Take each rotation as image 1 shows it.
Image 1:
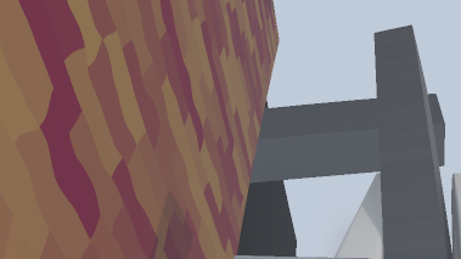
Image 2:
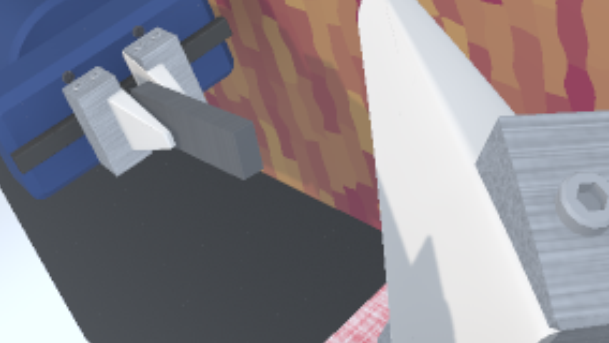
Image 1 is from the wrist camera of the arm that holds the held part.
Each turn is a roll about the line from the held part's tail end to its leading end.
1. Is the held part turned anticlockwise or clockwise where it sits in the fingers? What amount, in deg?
anticlockwise, 10 degrees
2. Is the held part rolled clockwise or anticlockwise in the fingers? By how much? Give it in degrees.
anticlockwise, 10 degrees
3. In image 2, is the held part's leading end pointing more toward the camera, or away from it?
toward
